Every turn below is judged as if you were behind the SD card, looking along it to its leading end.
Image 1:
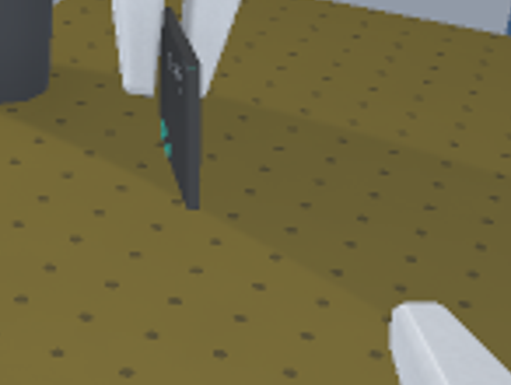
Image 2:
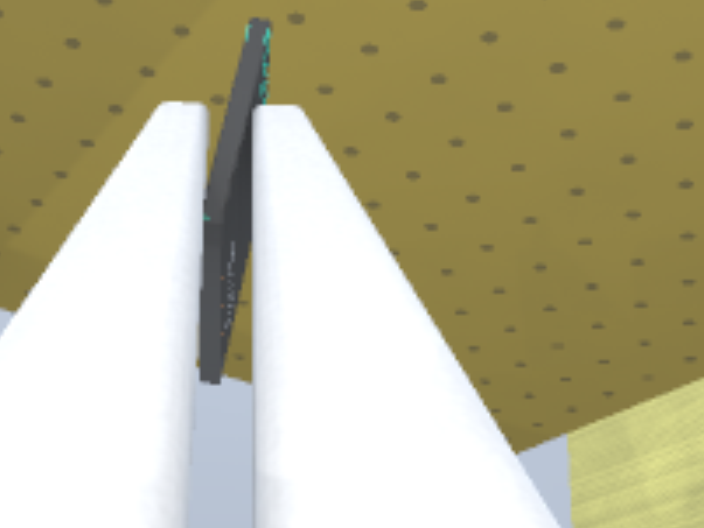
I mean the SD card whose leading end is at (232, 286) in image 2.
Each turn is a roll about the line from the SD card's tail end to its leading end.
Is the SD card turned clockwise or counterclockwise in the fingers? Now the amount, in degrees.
10.3 degrees clockwise
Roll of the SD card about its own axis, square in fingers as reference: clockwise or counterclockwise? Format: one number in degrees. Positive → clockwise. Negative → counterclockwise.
10.3
